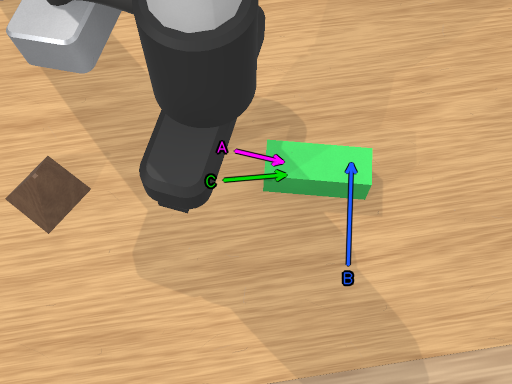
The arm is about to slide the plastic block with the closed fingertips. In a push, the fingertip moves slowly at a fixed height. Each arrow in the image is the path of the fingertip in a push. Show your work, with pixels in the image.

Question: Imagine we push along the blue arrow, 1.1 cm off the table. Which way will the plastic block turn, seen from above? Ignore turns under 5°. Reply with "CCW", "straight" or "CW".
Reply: Center of mass: (316, 170)
Path: (348, 264) to (351, 164)
Looking along the push, its line passes 2.1 cm right of the center of mass.
Pushing on the right turns it counterclockwise.
Answer: CCW
